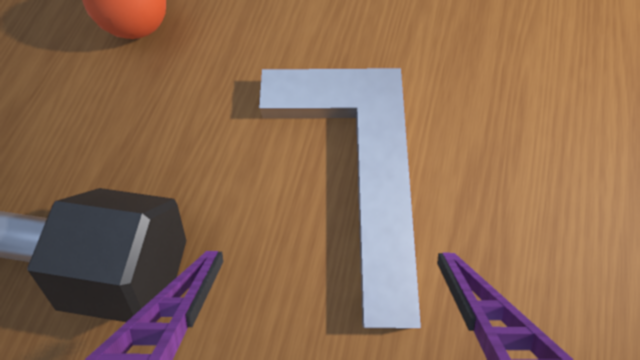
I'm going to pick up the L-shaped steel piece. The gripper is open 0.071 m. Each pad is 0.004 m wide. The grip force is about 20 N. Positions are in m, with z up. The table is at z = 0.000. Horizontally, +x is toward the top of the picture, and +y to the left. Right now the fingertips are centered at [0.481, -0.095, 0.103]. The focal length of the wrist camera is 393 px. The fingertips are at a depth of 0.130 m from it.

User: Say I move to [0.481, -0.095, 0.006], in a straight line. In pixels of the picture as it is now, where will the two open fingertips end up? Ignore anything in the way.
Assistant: [266, 283] and [392, 285]

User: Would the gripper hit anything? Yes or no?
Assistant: Yes

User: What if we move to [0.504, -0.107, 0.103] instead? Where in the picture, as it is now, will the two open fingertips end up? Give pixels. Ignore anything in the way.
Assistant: [263, 190] and [466, 191]

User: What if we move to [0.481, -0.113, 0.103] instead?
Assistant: [278, 256] and [494, 257]

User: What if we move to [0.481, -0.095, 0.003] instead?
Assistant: [267, 284] and [391, 285]

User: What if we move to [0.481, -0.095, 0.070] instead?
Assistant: [243, 269] and [416, 270]

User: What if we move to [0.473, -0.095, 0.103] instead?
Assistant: [221, 279] and [439, 281]

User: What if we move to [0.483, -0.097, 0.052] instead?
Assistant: [257, 269] and [413, 270]

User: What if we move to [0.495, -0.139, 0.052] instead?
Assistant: [347, 242] and [501, 243]
